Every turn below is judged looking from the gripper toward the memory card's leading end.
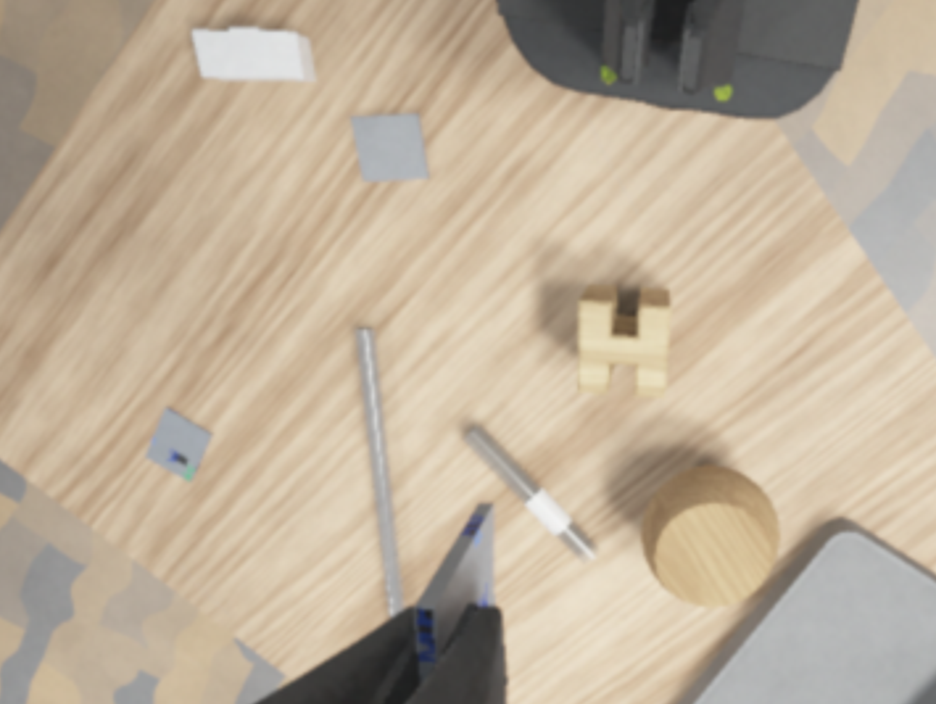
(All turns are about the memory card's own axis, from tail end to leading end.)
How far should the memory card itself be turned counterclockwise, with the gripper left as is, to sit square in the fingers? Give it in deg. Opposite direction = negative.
5
